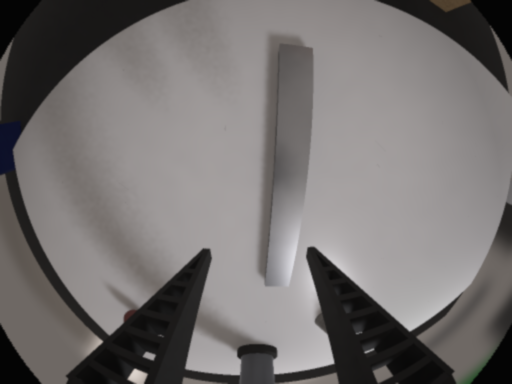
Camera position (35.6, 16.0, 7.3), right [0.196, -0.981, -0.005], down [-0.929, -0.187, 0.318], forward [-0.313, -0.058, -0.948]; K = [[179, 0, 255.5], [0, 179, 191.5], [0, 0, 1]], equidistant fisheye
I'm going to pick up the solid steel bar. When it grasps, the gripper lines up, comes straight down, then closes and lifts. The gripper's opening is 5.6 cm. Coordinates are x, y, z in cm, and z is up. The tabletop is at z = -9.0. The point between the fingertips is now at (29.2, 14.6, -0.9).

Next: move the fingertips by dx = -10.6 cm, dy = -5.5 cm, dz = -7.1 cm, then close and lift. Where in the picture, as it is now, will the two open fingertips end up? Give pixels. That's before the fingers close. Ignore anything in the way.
(261, 289) and (305, 286)

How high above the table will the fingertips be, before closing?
1.0 cm

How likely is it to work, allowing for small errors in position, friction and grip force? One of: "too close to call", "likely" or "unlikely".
unlikely

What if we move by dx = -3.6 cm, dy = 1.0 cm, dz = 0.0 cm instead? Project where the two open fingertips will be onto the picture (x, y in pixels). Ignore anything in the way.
(195, 287) and (275, 290)

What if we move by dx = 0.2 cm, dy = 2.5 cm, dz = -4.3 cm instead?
(193, 212) and (263, 212)
